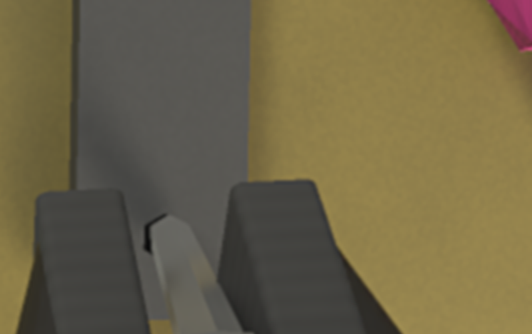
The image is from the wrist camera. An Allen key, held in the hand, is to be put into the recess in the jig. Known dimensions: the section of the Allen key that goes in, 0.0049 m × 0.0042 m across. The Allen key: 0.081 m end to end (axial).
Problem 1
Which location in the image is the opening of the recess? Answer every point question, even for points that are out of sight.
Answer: (164, 237)
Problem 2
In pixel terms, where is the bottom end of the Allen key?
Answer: (170, 236)
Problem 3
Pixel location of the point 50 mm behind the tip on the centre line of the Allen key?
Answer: (195, 305)
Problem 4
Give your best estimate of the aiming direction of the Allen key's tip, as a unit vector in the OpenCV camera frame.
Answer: [0.06, -0.02, 1.00]
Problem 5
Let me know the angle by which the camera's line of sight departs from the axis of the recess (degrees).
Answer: 12°
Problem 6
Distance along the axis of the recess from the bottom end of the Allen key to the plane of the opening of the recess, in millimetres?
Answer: Can't tell exactly when looking along the axis: probably 0 to 4 mm. A side view would settle it.
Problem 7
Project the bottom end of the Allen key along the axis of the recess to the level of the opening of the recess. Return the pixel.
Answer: (168, 234)
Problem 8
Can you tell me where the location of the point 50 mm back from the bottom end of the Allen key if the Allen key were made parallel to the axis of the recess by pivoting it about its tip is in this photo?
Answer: (282, 307)
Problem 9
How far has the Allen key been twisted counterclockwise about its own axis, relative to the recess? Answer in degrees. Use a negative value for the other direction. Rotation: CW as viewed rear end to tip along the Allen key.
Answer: +3
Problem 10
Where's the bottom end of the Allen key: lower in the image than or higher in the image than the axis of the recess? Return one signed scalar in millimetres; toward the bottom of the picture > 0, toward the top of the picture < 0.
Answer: -0.4
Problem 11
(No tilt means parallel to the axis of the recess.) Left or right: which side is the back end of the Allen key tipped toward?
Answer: Left
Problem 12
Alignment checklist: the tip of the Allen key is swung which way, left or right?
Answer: right
